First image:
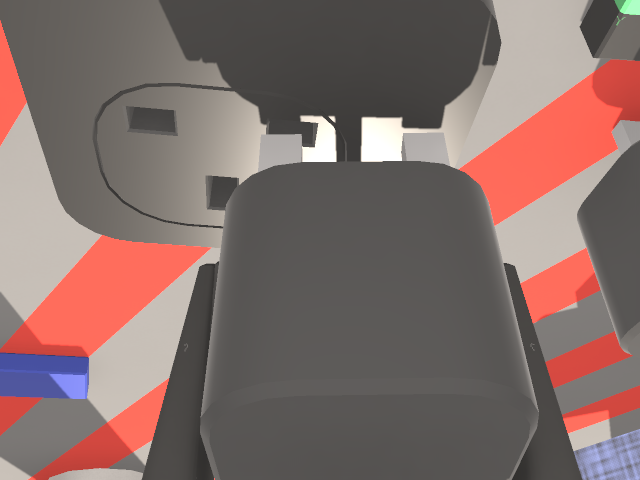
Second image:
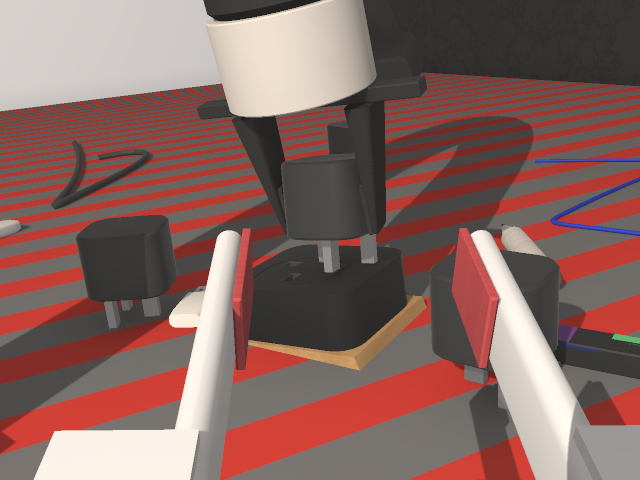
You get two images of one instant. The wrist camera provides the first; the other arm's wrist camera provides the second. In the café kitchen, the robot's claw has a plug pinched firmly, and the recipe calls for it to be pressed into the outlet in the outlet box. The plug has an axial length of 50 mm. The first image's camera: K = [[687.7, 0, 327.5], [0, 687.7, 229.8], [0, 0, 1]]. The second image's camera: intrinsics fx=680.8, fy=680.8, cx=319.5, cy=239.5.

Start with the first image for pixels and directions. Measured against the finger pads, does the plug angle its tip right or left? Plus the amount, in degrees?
1 degree left
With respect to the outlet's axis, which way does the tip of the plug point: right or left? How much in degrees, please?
1 degree left
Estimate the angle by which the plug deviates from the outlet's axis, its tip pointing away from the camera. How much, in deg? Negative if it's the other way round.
7
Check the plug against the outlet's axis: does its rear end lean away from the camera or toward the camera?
Toward
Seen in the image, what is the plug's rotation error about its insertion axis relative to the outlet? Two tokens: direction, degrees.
anticlockwise 7
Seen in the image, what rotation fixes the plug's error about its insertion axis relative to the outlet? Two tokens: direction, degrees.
clockwise 7
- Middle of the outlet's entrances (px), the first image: [222, 166]
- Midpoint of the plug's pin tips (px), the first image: [350, 184]
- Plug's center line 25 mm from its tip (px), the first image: [356, 306]
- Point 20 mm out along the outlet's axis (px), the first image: [209, 266]
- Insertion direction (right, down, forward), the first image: [0.01, -0.81, 0.58]
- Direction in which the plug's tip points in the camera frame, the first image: [-0.01, -0.74, 0.67]
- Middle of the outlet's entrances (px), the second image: [299, 271]
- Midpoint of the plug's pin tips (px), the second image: [339, 267]
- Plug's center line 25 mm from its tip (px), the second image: [335, 213]
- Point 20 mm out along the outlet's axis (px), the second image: [293, 231]
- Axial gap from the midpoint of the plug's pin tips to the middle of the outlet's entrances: 2.9 mm
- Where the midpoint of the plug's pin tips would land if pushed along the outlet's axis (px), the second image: [340, 273]
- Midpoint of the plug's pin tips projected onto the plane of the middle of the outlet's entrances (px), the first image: [350, 171]
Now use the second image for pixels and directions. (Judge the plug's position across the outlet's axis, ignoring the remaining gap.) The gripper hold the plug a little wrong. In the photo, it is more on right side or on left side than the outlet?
Right side
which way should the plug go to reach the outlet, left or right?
left
